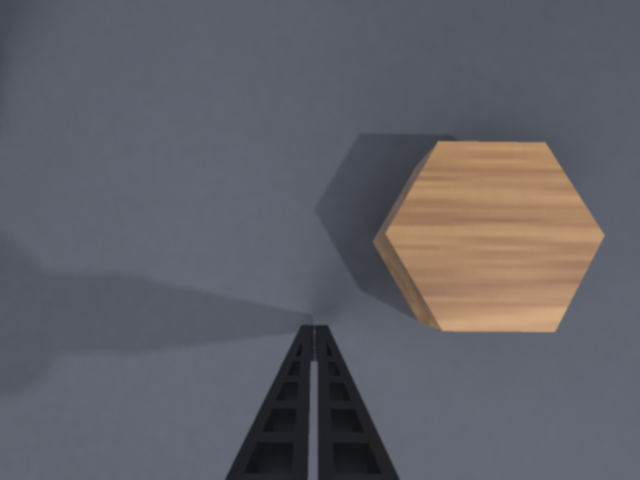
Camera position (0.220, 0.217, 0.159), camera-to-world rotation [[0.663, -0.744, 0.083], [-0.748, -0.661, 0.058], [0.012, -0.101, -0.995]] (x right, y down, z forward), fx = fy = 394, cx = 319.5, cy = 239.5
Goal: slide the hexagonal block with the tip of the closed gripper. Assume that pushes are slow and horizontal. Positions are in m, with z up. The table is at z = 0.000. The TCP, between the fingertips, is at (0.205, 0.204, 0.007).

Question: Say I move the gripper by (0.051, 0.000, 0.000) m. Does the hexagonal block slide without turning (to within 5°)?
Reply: No
